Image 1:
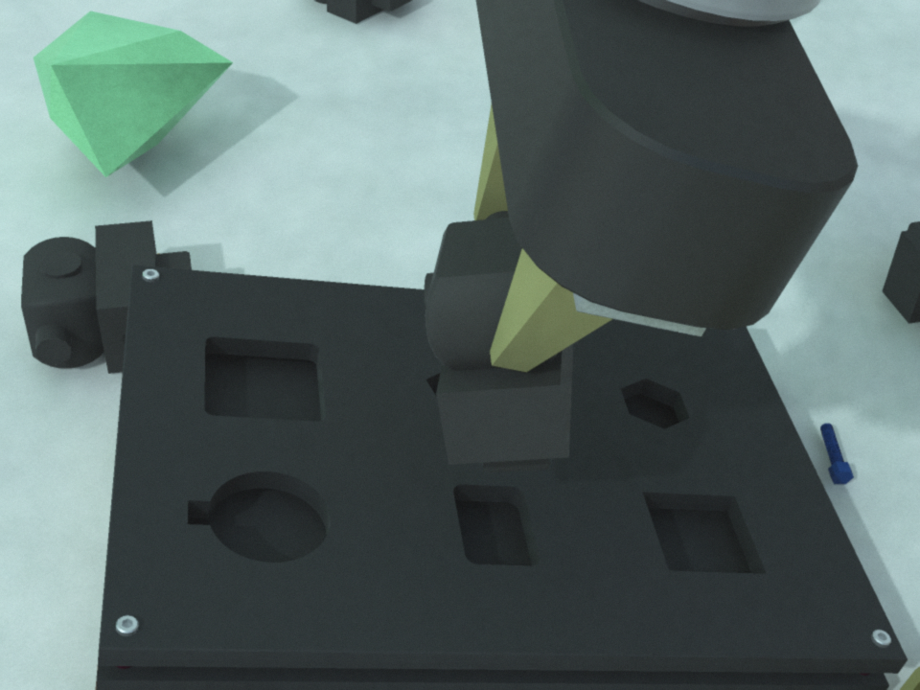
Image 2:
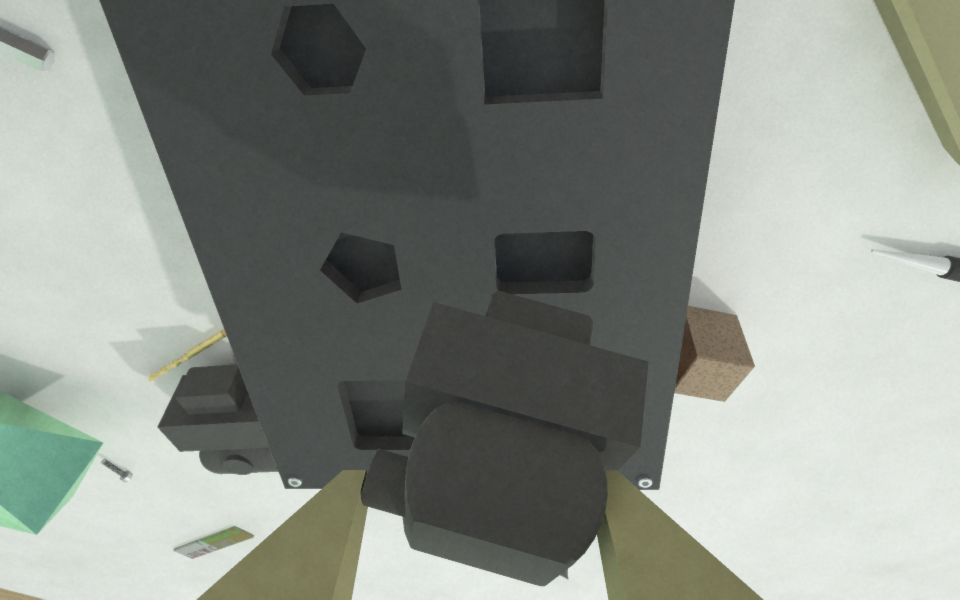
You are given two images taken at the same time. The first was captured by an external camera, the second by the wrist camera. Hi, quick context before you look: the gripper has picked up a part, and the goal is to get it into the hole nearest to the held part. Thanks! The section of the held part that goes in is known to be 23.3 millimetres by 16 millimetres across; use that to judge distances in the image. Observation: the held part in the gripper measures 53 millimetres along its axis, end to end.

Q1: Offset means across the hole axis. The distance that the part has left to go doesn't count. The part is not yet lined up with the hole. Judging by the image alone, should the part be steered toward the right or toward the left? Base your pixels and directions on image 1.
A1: Toward the right

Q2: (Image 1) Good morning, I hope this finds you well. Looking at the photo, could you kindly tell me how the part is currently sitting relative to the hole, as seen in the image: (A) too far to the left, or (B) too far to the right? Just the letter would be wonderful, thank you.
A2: A

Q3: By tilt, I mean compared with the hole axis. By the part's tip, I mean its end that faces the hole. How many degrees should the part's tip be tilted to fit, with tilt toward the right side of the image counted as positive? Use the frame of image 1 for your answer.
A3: -22°

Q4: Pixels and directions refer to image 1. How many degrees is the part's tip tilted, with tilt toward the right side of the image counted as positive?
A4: 22°

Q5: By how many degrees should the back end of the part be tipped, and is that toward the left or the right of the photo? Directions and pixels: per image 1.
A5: 22°, toward the right.

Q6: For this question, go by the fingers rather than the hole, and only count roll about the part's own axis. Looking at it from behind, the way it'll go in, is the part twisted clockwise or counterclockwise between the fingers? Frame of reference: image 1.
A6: clockwise

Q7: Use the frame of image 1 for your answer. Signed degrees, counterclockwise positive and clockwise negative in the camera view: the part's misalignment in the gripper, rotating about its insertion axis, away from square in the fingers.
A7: -7°

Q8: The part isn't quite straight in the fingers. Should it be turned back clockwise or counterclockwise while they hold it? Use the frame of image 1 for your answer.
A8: It should be turned back counterclockwise, 7 degrees.

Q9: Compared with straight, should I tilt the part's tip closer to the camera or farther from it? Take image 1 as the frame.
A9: Farther from the camera.

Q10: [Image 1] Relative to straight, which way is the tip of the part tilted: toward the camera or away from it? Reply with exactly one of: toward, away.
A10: toward

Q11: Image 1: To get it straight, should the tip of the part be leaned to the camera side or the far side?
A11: Lean it 4° to the far side.

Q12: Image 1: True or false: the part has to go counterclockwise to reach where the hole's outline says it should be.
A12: True.

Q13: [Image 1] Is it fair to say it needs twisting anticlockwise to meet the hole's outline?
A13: Yes

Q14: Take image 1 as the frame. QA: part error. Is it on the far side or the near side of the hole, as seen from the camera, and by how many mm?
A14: Far side, 2.4 mm

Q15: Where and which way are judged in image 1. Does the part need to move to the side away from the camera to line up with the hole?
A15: No

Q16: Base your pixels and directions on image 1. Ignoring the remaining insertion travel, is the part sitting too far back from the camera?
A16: Yes.
